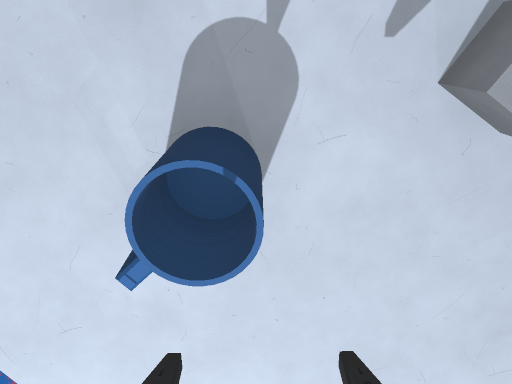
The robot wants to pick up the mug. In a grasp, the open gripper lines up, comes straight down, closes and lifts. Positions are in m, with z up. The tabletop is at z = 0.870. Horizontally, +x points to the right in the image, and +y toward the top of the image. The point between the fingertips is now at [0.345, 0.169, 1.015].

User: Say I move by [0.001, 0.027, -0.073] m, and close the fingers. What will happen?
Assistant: It's held firmly, and lifts cleanly.

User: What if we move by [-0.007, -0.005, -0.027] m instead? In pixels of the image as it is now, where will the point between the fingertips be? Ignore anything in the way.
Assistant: [244, 321]

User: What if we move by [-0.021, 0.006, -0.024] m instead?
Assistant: [208, 304]

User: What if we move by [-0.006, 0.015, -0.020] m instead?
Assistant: [245, 291]

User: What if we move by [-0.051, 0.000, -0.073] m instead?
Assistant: [164, 257]

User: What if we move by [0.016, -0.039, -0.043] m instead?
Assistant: [290, 356]

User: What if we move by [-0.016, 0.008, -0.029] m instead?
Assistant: [222, 294]
